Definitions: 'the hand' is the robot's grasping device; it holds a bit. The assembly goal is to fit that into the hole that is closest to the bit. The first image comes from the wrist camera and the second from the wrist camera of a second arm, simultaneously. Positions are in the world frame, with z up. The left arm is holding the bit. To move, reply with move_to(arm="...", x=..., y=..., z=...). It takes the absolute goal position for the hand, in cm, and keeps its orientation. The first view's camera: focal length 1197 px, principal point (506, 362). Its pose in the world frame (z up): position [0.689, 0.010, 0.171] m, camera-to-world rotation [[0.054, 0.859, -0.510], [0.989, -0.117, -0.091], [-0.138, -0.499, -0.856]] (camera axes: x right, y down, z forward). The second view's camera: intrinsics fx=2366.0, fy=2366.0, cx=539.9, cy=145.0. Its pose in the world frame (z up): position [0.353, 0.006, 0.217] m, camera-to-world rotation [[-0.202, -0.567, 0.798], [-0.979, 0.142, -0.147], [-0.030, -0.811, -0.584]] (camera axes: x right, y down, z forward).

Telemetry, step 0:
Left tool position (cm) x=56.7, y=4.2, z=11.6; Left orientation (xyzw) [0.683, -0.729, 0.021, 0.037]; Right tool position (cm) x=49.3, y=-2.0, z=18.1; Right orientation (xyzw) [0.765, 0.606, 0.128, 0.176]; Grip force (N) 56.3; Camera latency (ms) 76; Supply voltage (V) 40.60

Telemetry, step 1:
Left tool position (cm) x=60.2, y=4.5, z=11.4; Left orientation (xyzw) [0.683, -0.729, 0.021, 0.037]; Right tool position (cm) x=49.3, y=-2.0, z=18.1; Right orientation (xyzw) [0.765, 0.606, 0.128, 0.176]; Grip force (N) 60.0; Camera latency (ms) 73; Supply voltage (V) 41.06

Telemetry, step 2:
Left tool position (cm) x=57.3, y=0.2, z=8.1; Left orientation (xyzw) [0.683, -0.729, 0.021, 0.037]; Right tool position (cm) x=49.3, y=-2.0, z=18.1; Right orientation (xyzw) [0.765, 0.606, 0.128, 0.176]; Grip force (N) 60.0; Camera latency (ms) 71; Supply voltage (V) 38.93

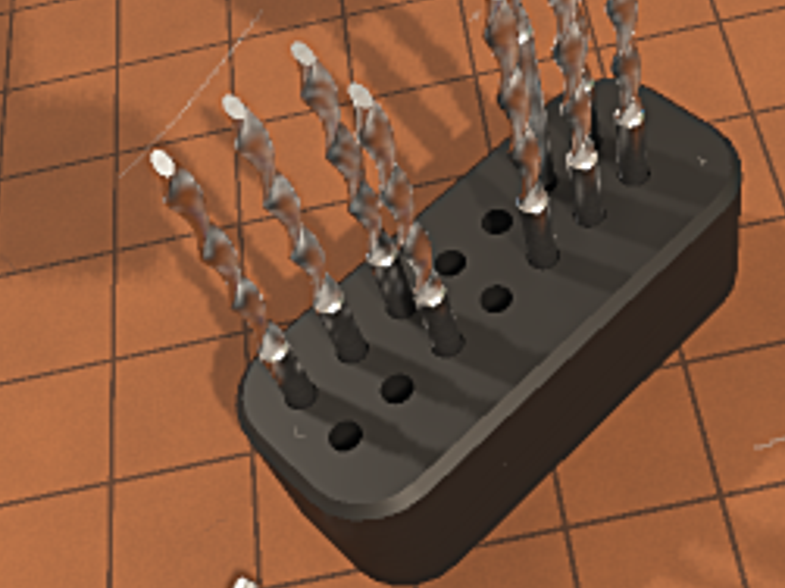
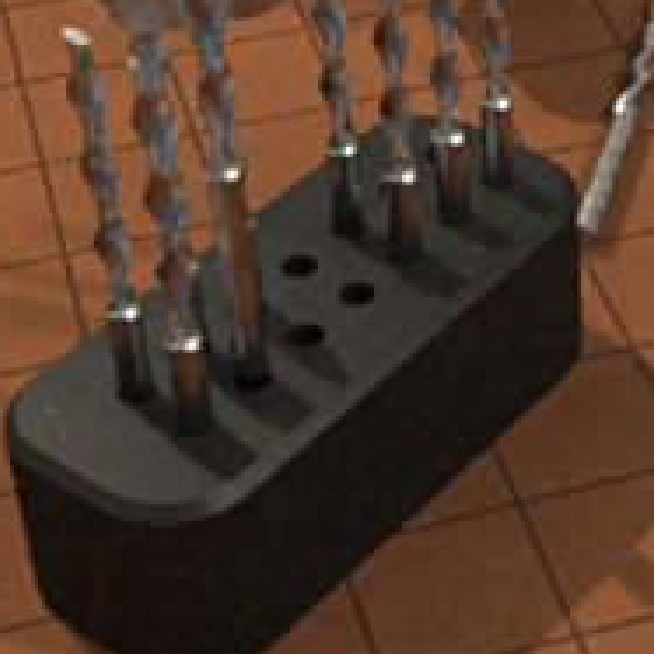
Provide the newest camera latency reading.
71 ms
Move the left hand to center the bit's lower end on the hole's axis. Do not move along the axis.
move_to(arm="left", x=57.3, y=0.2, z=8.1)
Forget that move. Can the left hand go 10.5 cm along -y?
move_to(arm="left", x=57.3, y=-10.3, z=8.1)
